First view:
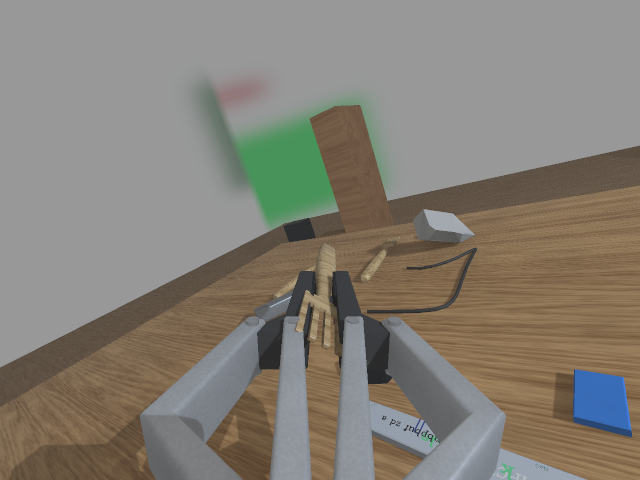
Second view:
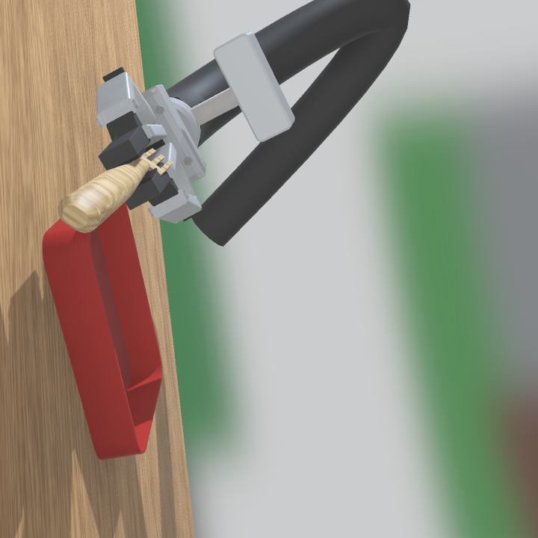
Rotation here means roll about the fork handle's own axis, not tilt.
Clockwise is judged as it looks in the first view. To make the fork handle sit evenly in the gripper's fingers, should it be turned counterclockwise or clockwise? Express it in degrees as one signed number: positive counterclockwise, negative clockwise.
28
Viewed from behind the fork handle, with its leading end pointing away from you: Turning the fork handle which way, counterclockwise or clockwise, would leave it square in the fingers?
counterclockwise
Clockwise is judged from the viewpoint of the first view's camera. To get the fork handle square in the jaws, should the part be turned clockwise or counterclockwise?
counterclockwise
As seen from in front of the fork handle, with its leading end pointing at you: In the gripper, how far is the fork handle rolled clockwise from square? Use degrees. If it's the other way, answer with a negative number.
-28
